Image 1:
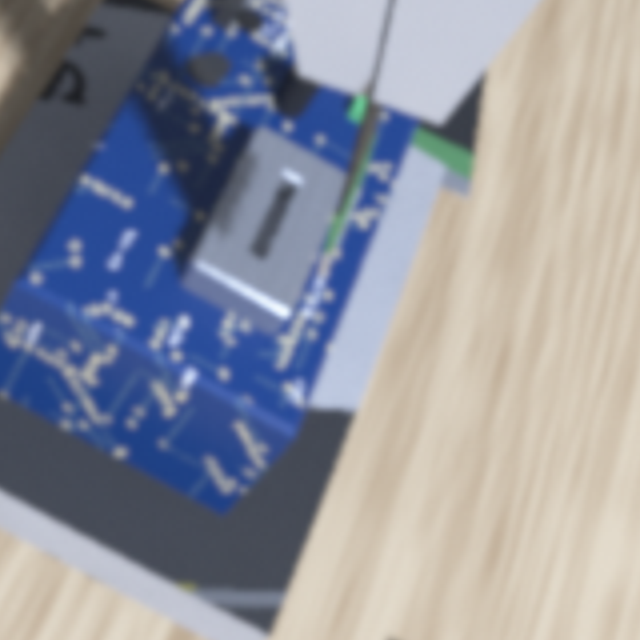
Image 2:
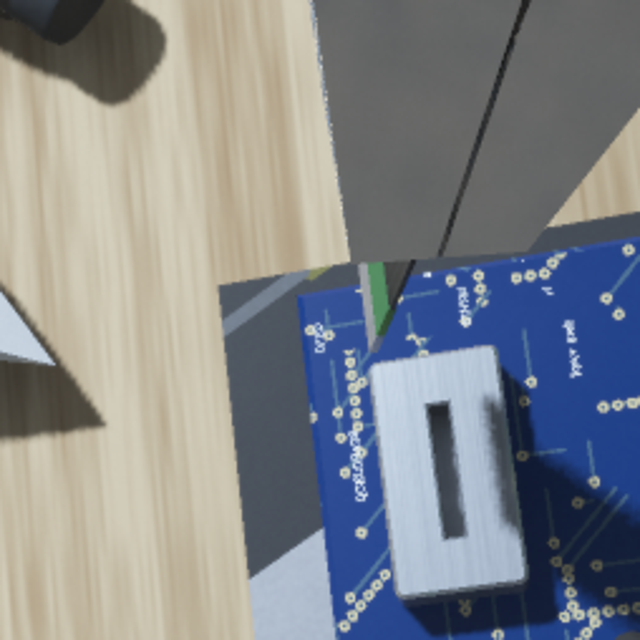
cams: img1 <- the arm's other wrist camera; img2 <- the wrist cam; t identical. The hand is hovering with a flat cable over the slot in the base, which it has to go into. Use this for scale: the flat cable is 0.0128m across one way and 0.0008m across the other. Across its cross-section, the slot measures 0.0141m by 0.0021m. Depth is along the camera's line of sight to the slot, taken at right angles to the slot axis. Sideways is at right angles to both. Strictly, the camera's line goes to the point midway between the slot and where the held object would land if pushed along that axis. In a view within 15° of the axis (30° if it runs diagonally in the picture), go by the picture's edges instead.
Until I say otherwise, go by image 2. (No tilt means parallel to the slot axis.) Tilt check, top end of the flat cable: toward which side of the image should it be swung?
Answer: Left
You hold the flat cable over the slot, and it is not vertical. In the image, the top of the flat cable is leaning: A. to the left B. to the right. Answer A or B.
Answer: B
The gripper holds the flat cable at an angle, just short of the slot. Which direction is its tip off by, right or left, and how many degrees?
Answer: Left, 15.1 degrees
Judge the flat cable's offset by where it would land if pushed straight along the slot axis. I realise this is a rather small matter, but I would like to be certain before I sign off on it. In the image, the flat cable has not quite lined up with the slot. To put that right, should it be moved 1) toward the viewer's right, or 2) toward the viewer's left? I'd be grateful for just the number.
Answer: 1
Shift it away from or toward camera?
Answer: Toward
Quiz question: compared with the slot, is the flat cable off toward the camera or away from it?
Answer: Away from it
